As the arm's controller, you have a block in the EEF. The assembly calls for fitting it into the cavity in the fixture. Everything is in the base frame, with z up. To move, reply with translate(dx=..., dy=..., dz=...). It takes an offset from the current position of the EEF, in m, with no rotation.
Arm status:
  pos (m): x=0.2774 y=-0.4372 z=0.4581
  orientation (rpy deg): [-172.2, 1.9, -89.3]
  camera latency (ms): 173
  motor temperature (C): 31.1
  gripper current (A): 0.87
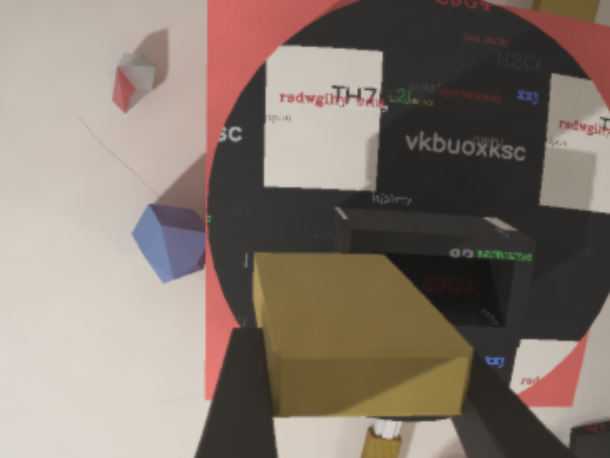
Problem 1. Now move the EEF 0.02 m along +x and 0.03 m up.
translate(dx=0.0200, dy=0.0000, dz=0.0300)
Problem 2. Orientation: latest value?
[-172.2, 1.9, -89.3]
